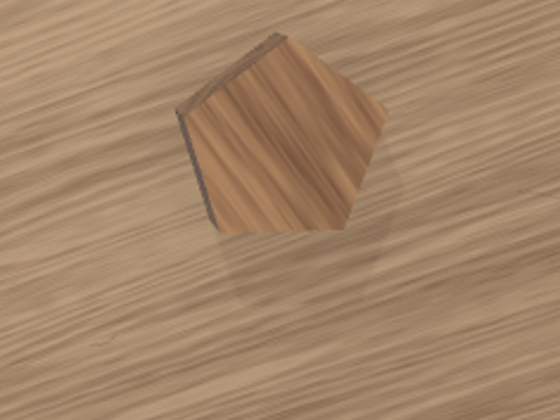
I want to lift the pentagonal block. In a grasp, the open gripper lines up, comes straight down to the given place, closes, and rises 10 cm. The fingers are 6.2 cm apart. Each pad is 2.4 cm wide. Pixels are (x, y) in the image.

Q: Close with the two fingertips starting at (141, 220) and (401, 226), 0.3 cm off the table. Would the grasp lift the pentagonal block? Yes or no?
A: Yes
